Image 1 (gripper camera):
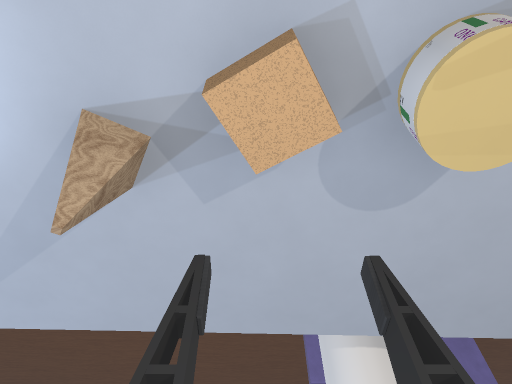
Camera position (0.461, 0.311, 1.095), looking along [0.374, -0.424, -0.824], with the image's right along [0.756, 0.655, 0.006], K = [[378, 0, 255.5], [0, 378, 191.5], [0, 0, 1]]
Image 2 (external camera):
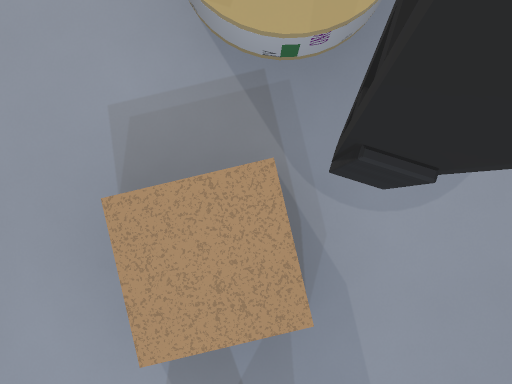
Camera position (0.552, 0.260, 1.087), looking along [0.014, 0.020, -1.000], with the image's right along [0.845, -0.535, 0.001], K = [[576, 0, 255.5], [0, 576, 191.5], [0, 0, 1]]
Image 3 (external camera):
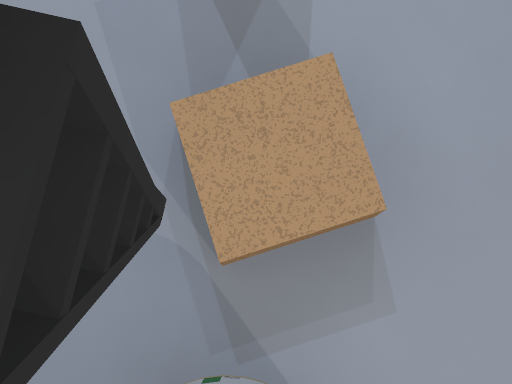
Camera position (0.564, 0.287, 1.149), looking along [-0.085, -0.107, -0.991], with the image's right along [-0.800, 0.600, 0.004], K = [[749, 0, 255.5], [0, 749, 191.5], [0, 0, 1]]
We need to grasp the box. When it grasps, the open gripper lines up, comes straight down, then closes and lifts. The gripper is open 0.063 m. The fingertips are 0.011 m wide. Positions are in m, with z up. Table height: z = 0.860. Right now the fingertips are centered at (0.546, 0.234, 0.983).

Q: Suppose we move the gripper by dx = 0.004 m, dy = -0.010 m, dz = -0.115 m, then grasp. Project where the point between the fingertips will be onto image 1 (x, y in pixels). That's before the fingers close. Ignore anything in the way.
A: (268, 153)

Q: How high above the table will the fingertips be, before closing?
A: 0.008 m

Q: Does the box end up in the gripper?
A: No.
